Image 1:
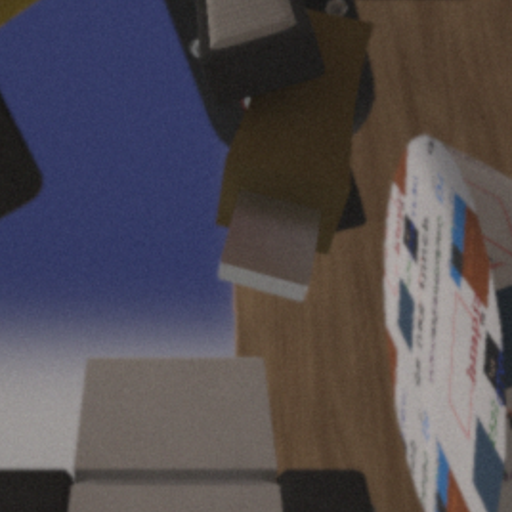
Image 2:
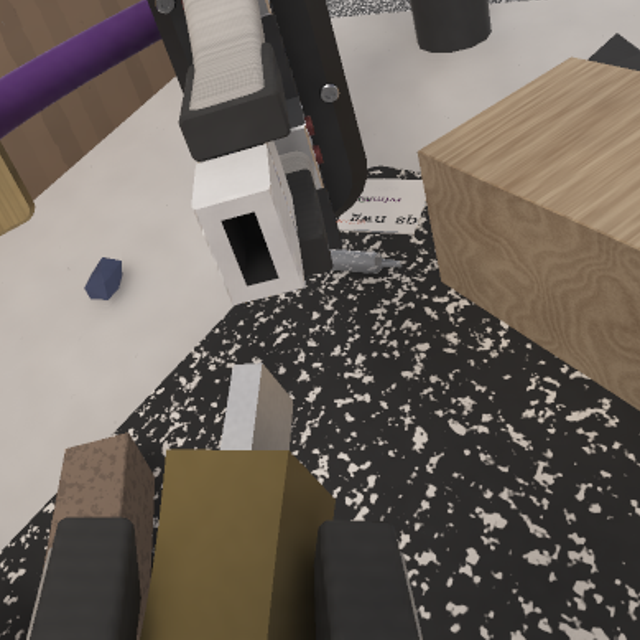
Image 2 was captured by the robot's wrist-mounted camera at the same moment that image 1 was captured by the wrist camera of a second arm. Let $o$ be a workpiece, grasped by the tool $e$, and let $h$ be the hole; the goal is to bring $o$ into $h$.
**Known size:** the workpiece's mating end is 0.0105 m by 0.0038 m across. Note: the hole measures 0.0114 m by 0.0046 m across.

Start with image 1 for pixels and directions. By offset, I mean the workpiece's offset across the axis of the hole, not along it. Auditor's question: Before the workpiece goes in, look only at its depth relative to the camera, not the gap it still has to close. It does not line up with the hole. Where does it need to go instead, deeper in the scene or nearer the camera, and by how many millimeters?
Deeper in the scene, 0.9 mm

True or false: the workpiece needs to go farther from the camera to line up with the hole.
True

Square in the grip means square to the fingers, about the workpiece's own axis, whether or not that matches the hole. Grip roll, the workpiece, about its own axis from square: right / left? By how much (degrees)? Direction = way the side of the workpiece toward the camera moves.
Right, 25°

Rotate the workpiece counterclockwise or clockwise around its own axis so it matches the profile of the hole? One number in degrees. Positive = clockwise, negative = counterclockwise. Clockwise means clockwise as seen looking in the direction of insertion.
5

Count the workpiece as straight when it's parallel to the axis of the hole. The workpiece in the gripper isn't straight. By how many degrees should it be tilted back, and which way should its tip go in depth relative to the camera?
13°, tip toward the camera

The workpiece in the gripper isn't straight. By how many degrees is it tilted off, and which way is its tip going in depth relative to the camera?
13°, tip away from the camera

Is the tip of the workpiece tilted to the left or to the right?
The tip is tilted to the left.

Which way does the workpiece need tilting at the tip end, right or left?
Right

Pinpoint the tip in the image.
(261, 282)

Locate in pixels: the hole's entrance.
(175, 390)

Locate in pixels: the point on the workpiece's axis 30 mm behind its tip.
(302, 103)

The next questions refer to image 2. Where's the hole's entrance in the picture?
(250, 250)

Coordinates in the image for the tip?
(264, 382)

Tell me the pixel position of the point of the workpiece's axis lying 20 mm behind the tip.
(242, 568)

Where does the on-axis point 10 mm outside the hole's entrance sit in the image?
(252, 299)

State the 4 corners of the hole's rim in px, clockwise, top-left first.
(220, 220), (254, 211), (279, 278), (246, 286)

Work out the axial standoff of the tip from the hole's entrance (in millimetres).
13.4 mm

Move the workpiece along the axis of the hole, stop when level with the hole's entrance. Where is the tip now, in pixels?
(260, 309)

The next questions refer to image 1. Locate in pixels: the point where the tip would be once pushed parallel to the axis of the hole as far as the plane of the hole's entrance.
(275, 379)
